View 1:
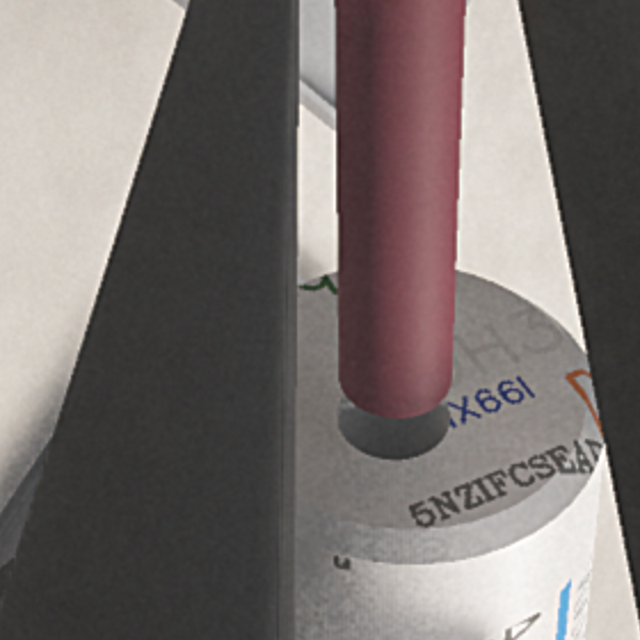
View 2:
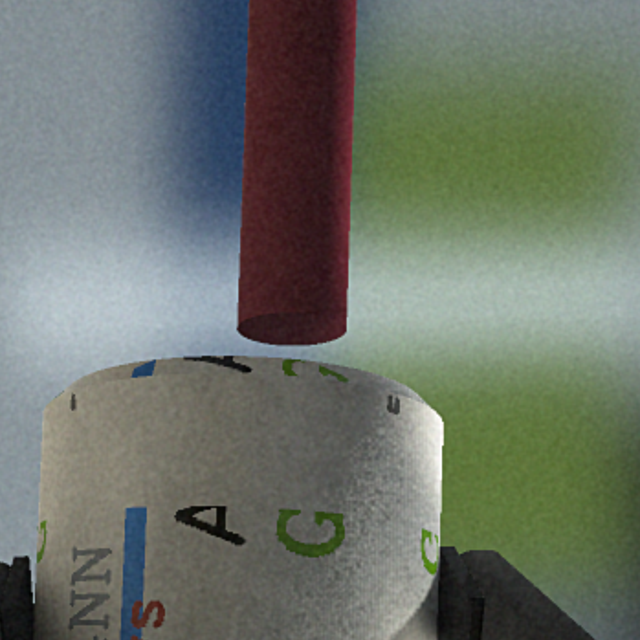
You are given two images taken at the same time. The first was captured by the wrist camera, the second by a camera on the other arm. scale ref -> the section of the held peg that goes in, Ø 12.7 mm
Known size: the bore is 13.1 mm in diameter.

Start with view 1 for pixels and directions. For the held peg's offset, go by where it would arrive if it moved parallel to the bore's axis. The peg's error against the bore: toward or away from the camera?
Toward

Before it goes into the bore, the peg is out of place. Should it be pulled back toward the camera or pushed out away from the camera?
Pushed out
